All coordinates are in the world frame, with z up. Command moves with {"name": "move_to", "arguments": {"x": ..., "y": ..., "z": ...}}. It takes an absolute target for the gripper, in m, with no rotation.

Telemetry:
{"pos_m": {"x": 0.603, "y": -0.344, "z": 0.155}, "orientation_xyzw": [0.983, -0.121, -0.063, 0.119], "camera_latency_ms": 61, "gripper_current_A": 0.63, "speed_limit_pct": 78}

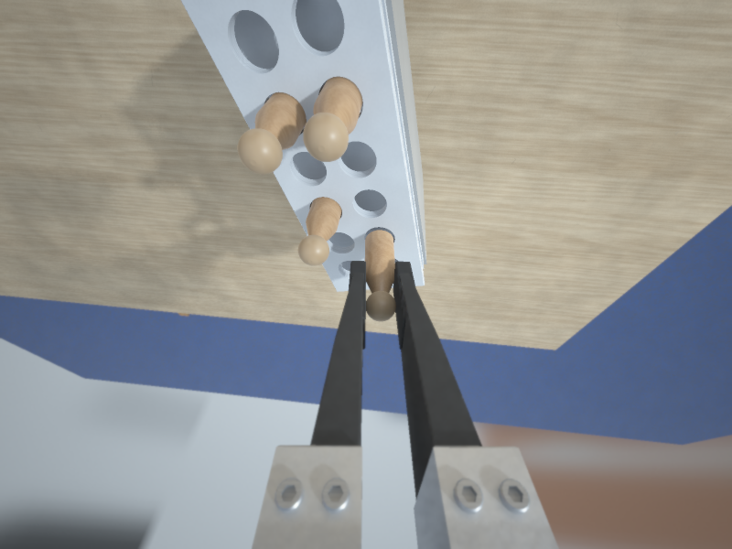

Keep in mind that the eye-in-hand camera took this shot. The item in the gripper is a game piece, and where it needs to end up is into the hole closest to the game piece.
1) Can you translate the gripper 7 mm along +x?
{"name": "move_to", "arguments": {"x": 0.610, "y": -0.344, "z": 0.155}}
